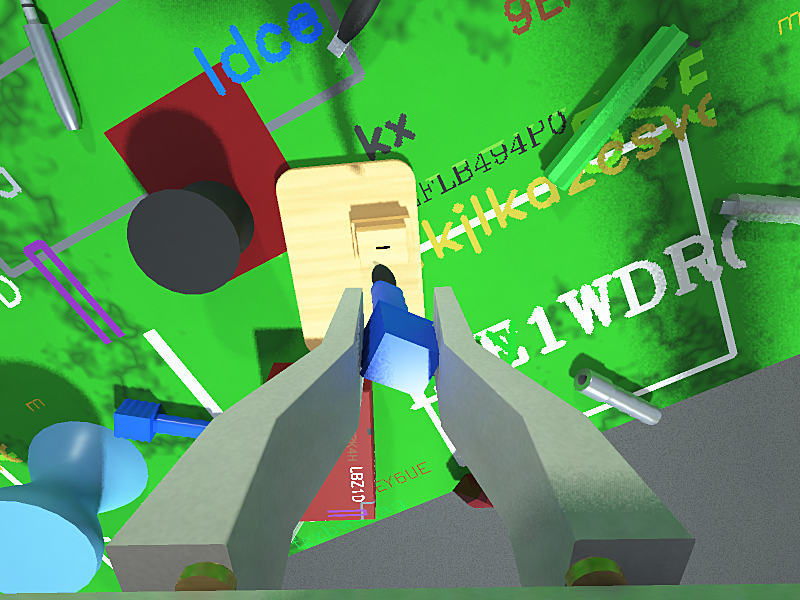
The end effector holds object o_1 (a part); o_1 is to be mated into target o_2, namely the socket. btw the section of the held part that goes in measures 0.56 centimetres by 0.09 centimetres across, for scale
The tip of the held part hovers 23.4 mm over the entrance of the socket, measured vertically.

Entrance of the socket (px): (382, 247)
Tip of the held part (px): (380, 264)
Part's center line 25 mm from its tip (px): (385, 288)
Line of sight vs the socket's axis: 18 degrees
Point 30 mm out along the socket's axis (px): (382, 274)
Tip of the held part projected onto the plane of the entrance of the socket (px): (380, 244)
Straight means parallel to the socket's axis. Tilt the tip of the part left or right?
Right
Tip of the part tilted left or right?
Left
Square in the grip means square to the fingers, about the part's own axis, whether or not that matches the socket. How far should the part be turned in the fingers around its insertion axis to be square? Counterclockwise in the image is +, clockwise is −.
26°
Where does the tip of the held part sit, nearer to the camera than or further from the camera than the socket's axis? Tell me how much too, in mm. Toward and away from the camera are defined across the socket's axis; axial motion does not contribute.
1.4 mm nearer
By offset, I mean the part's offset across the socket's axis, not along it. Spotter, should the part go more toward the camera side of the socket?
No
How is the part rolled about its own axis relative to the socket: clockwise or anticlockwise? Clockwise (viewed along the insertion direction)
Clockwise
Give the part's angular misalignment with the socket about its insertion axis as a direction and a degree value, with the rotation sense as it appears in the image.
clockwise 31 deg
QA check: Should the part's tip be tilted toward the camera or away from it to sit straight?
The tip should be tilted 3° toward the camera.
